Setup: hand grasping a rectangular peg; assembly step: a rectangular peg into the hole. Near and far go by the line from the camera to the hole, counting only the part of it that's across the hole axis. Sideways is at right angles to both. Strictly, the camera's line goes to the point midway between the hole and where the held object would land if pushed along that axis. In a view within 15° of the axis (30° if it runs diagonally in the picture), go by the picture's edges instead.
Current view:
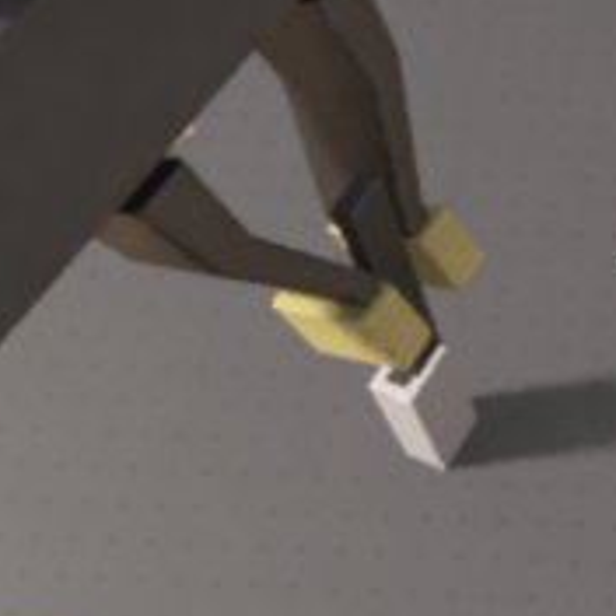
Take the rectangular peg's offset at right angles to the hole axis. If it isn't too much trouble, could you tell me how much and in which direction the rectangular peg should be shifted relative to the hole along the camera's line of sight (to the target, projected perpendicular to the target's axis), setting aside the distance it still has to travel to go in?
7.0 mm away from the camera

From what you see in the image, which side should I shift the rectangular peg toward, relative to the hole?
The left

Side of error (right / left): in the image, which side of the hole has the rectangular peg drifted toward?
Right

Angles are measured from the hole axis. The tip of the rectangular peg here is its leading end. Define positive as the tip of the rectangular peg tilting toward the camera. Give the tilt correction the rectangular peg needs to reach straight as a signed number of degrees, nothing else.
2

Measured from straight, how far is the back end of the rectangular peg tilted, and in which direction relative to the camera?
2°, toward the camera

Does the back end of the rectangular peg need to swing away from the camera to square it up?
Yes
